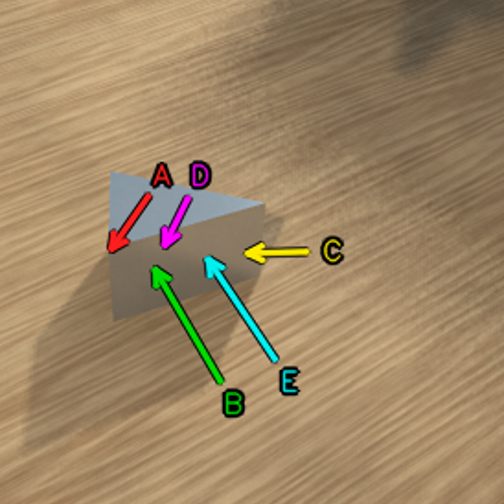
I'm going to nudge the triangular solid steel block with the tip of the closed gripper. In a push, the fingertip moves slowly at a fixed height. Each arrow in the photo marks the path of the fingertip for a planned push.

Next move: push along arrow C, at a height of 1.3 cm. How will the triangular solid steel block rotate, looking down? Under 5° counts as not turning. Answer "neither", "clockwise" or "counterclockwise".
neither
